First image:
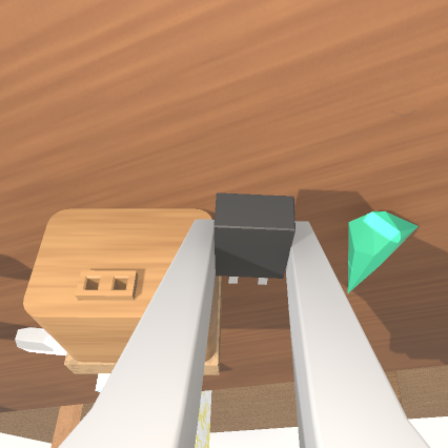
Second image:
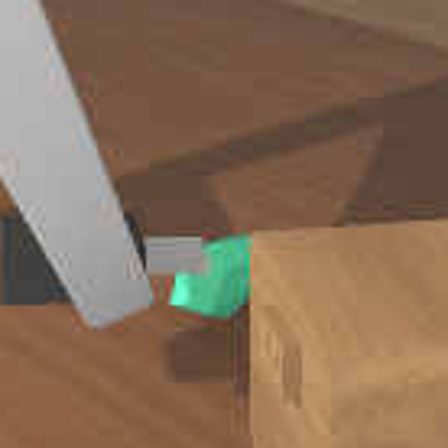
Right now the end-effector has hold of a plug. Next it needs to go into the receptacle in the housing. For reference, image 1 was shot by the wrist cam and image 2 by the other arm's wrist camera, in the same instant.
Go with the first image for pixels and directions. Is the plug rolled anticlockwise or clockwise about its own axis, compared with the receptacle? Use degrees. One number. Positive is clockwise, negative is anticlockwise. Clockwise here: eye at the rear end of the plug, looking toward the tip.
+1

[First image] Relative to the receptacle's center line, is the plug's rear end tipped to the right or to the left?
Right

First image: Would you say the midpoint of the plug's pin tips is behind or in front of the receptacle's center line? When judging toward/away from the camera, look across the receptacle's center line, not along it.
In front

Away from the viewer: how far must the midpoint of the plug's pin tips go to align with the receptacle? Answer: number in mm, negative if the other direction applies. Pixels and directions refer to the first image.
+13.2

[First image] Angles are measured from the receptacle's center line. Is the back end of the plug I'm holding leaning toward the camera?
Yes.

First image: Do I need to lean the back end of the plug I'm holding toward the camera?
No.
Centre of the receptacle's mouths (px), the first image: [106, 282]
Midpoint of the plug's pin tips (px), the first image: [247, 280]
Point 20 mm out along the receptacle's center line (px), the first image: [84, 244]
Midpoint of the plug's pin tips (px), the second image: [205, 254]
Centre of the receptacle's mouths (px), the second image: [270, 352]
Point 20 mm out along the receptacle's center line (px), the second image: [129, 362]
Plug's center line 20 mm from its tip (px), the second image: [82, 257]
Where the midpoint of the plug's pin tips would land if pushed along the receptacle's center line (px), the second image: [219, 253]
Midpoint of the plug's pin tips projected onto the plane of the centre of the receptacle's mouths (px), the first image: [247, 284]
